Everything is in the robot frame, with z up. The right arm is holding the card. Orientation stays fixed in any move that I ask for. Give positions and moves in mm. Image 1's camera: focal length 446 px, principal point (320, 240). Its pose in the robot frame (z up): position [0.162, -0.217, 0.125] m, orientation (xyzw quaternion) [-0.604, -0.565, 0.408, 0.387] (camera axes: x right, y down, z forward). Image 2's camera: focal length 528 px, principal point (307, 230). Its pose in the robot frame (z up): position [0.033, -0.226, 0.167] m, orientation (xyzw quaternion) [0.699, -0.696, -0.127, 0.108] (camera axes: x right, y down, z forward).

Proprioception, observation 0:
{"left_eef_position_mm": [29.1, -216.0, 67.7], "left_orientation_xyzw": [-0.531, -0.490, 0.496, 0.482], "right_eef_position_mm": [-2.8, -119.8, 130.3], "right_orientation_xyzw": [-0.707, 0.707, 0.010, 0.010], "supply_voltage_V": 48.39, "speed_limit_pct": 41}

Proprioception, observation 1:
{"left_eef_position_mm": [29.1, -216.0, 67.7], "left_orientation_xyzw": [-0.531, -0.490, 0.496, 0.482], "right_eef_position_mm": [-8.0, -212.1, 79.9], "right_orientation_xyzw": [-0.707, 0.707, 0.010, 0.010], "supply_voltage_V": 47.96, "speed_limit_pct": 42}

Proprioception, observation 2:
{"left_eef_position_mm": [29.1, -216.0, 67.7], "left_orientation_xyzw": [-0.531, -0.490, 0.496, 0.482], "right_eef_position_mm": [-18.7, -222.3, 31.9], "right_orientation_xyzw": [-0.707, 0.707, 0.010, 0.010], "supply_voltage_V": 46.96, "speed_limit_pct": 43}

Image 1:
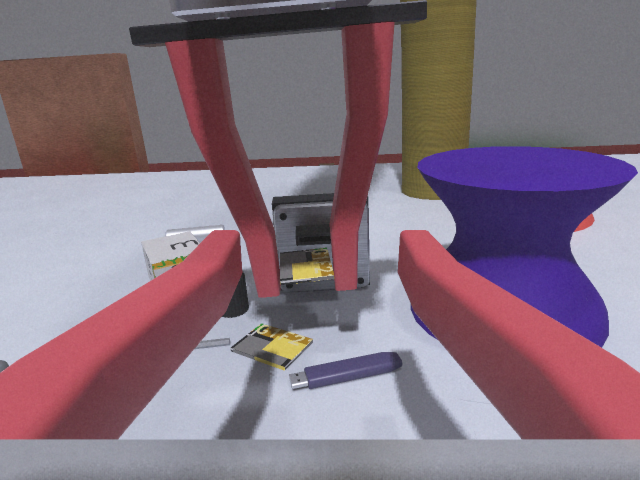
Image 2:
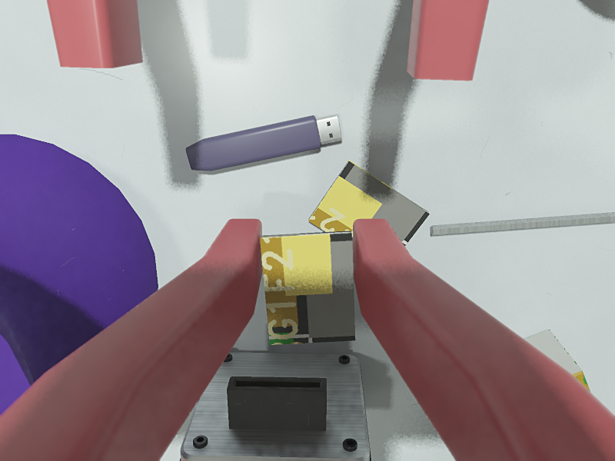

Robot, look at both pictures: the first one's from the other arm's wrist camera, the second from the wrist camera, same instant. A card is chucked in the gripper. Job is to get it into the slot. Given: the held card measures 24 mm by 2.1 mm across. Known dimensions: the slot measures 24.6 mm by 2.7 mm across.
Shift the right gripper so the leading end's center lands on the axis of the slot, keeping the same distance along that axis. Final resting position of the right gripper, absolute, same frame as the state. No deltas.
[-18.7, -212.3, 33.1]
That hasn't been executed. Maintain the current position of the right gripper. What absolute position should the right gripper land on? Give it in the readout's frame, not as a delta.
[-18.7, -222.3, 31.9]
